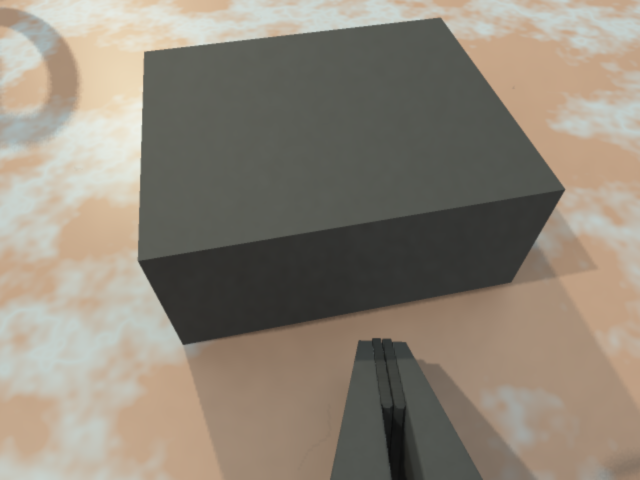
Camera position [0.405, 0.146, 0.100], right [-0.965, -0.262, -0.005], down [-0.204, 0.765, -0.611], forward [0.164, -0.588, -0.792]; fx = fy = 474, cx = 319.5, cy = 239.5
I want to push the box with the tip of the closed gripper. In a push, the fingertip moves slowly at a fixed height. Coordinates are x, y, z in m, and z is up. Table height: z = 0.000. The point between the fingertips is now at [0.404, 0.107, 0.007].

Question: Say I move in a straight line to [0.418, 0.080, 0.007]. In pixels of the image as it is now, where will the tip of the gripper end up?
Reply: [343, 255]

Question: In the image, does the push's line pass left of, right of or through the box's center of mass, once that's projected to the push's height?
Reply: Through it

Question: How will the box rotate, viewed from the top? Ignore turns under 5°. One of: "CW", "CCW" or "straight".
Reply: straight
